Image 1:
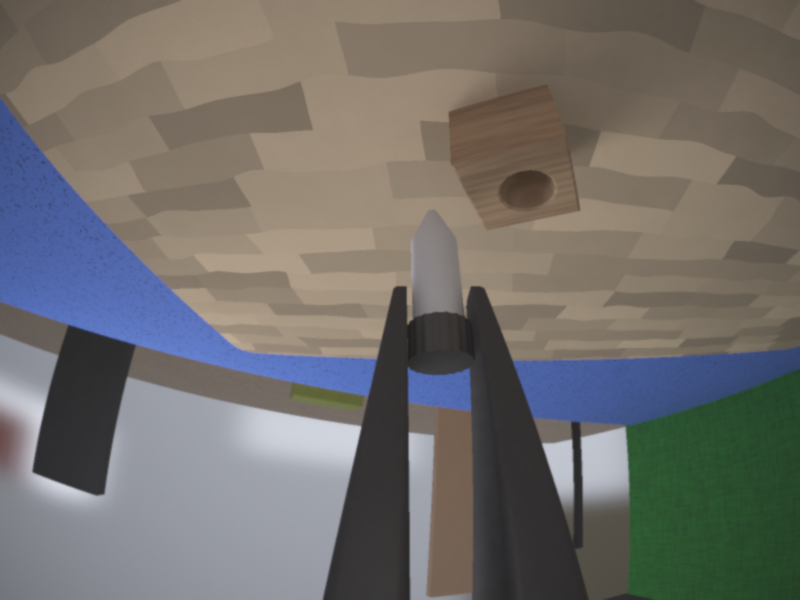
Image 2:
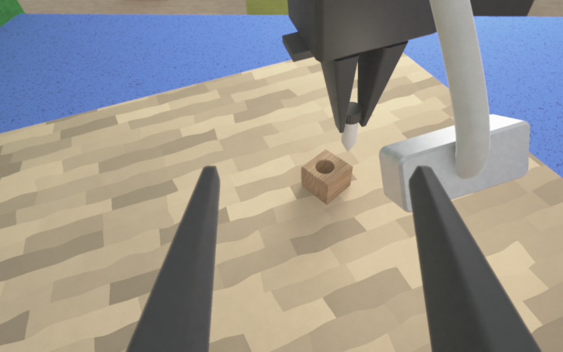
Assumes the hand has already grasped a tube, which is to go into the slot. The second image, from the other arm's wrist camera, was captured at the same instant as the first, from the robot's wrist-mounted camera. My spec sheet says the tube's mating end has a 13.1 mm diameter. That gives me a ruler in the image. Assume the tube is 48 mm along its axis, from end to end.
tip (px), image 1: (432, 213)
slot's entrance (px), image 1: (527, 192)
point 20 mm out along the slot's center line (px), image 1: (537, 249)
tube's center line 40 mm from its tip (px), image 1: (439, 333)
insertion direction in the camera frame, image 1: [0.06, -0.88, 0.46]
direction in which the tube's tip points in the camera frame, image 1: [0.00, -0.86, 0.52]
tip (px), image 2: (348, 149)
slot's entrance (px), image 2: (324, 166)
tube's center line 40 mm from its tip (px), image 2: (350, 116)
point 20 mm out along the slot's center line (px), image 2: (325, 149)
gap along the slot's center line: 0.3 mm
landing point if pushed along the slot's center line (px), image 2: (347, 149)
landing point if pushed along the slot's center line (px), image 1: (432, 212)
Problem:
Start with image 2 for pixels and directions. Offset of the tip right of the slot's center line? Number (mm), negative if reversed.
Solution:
18.8
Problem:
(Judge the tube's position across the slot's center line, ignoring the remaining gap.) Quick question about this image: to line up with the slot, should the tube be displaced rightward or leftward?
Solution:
It should be displaced leftward.
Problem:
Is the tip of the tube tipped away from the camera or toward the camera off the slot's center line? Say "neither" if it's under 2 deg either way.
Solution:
away
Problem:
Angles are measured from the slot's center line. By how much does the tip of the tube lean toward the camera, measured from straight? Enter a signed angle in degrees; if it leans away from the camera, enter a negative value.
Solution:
-4°
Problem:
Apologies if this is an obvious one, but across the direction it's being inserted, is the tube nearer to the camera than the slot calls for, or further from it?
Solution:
further
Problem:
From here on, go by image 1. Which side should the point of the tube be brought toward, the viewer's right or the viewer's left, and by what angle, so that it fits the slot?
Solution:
The viewer's right, 4°
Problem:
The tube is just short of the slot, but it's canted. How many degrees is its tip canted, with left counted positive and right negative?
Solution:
+4°
